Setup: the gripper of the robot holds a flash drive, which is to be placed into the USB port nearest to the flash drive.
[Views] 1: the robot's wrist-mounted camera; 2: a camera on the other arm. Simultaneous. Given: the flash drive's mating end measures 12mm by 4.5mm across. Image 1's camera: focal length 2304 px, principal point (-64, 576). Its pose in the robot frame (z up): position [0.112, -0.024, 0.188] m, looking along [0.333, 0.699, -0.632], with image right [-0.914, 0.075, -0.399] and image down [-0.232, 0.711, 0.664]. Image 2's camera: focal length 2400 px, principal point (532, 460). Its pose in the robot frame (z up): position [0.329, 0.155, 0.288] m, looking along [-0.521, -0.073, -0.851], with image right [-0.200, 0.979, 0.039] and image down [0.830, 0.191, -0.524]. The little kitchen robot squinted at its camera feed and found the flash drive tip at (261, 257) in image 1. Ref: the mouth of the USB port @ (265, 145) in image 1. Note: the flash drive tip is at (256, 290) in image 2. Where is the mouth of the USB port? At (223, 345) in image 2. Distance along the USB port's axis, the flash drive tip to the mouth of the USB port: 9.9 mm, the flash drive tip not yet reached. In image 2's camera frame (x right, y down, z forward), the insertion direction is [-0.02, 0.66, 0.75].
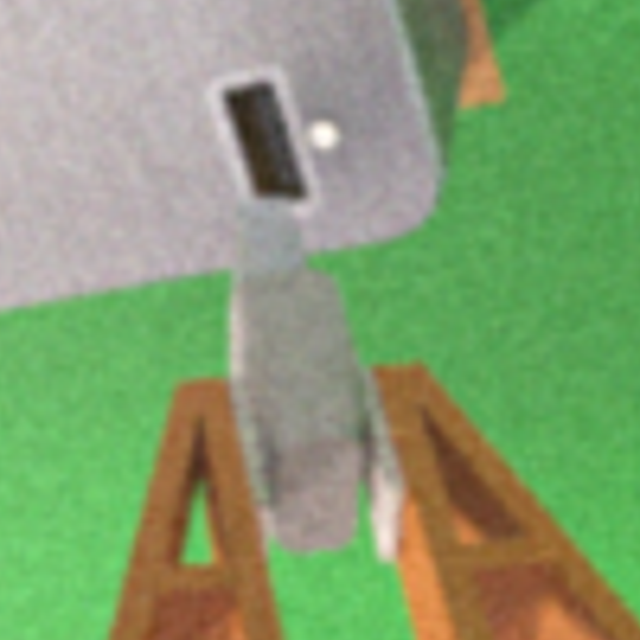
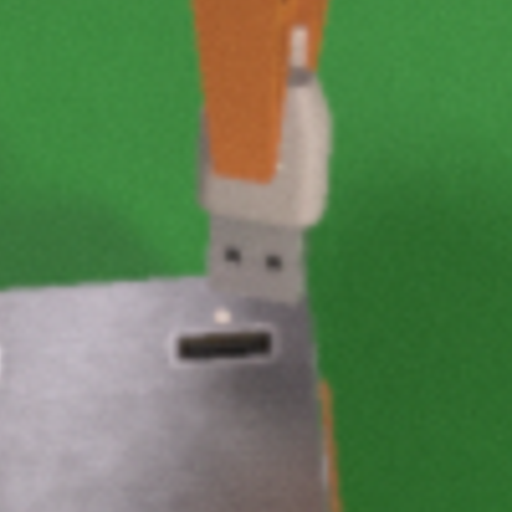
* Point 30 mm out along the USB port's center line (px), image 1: (205, 350)
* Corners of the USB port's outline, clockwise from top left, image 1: (217, 89), (272, 77), (311, 200), (258, 210)
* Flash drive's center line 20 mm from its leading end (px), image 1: (297, 408)
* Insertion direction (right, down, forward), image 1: [0.26, -0.65, 0.71]
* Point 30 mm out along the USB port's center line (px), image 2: (204, 174)
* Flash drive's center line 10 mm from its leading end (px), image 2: (260, 221)
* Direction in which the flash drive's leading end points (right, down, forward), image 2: [-0.11, 0.84, 0.54]
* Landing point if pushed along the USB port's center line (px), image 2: (261, 344)
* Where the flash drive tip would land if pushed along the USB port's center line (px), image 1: (278, 194)
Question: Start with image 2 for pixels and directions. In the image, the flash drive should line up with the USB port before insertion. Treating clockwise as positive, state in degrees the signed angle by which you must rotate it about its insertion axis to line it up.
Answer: -17.9°
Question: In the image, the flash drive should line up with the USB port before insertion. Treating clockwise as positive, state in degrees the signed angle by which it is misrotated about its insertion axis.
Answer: +17.9°
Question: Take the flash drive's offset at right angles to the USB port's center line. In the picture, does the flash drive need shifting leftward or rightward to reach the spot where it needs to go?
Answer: It needs shifting leftward.
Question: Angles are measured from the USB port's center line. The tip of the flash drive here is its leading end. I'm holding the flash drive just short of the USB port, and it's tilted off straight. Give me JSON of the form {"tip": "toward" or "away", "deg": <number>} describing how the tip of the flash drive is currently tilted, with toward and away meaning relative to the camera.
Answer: {"tip": "toward", "deg": 15.2}
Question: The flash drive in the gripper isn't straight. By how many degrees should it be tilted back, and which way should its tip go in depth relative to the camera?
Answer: 15.2°, tip away from the camera
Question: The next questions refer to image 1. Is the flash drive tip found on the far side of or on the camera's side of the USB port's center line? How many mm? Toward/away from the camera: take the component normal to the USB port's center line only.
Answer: 4.4 mm to the far side
